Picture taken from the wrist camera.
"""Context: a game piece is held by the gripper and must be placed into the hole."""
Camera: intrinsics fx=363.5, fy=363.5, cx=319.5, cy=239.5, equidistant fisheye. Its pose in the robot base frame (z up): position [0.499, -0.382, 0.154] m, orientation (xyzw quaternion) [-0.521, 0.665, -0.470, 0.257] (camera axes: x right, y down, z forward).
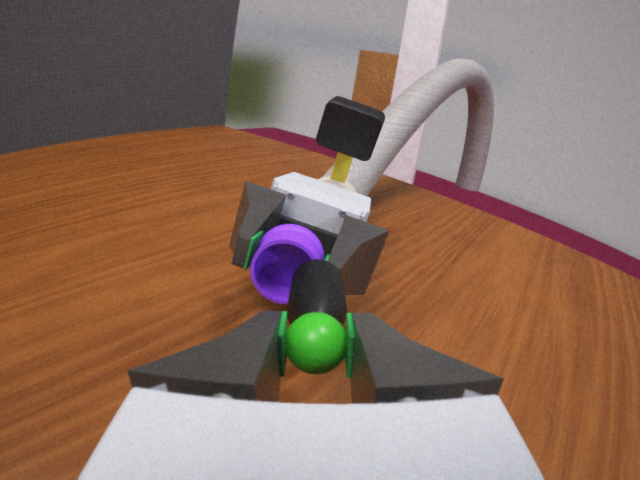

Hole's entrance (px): x=284, y=273
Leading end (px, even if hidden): x=317, y=282
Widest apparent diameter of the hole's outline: 62 px
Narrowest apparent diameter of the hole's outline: 56 px
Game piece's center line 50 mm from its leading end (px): x=316, y=346
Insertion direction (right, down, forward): [0.05, -0.29, 0.96]
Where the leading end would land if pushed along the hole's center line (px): x=317, y=280

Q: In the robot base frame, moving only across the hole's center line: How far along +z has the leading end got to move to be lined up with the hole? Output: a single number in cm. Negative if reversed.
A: 0.09

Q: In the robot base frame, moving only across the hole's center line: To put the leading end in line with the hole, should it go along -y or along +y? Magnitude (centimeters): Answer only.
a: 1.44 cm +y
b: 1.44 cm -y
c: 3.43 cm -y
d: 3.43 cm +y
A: a

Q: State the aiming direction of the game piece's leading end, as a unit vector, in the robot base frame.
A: [0.93, -0.35, -0.13]

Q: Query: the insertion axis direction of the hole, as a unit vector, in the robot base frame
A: [0.91, -0.39, -0.15]

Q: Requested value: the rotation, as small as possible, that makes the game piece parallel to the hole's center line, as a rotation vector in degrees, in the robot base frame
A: [0, 1, -3]

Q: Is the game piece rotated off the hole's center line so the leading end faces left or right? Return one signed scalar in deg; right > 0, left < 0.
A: -3
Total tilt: 3°
